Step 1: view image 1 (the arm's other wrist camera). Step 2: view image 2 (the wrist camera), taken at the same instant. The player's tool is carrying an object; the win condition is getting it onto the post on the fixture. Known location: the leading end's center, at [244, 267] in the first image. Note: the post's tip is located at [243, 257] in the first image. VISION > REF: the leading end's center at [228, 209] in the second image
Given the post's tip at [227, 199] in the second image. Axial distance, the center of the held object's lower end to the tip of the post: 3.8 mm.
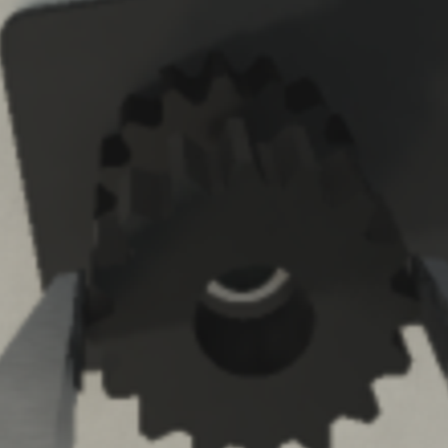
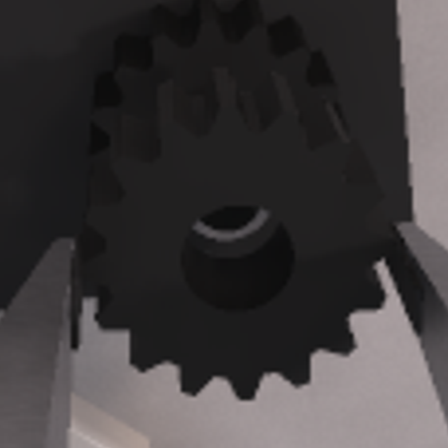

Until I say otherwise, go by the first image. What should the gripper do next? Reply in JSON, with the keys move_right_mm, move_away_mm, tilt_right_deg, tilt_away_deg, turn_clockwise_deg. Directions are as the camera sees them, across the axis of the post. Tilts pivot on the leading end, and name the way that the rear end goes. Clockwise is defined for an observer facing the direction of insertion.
{"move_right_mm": 0.0, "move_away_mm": 0.0, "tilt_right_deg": 0, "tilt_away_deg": -2, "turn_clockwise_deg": 0}
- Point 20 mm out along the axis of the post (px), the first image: [253, 310]
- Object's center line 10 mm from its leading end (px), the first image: [250, 296]
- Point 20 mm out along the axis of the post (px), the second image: [236, 257]
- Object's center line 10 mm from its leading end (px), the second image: [233, 235]
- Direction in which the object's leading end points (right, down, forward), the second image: [0.00, -0.39, 0.92]
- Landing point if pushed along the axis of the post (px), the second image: [227, 199]
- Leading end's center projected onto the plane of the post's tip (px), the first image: [243, 257]
